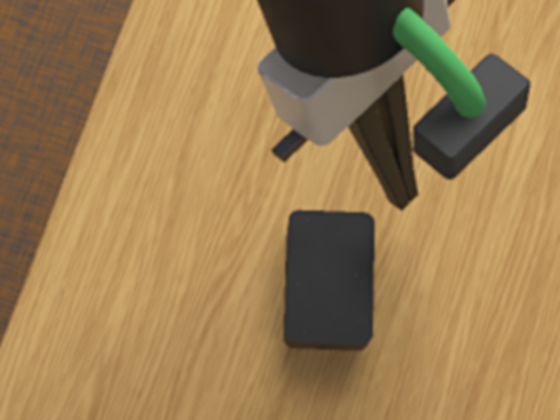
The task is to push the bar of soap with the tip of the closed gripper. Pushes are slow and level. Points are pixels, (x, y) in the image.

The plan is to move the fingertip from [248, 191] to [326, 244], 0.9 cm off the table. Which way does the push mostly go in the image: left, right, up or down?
right

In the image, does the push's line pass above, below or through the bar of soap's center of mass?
Above it

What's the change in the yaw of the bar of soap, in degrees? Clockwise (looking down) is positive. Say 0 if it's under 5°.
18
